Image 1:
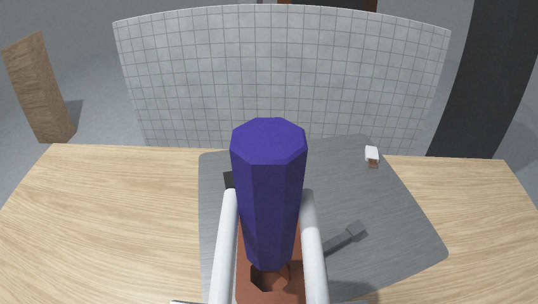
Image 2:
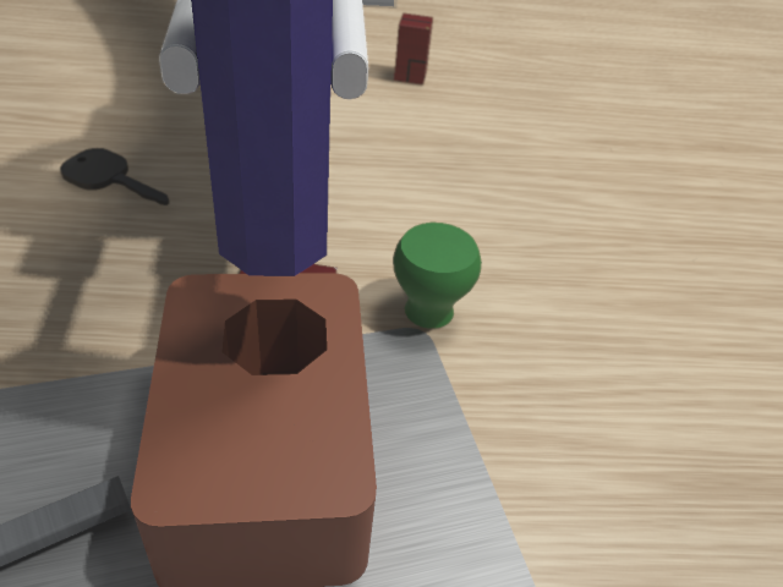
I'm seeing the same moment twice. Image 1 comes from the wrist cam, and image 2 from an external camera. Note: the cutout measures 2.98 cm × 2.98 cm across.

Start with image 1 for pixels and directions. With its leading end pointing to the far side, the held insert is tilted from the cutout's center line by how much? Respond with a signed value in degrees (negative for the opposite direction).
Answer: 1

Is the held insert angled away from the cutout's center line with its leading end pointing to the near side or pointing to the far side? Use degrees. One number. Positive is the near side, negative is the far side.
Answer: -1

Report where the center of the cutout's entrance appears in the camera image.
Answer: [270, 273]

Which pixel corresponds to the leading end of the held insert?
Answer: [269, 252]

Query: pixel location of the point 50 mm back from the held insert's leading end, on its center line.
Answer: [269, 204]

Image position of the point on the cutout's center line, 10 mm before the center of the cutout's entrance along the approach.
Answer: [270, 268]

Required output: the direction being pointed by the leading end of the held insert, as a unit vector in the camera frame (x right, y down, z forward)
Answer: [0.00, 0.76, 0.65]

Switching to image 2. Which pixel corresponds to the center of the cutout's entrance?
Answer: [275, 335]

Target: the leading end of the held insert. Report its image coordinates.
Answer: [274, 244]

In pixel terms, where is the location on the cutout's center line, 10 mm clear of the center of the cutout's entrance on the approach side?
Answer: [274, 311]

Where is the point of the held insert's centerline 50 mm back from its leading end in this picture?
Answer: [267, 62]

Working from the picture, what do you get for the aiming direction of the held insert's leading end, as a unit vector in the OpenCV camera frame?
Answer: [-0.08, 0.73, 0.68]

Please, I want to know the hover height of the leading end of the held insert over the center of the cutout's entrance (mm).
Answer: 35 mm

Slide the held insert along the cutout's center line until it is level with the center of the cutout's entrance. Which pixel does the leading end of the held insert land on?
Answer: [278, 335]

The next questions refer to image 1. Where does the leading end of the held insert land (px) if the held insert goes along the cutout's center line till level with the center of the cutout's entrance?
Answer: [269, 273]
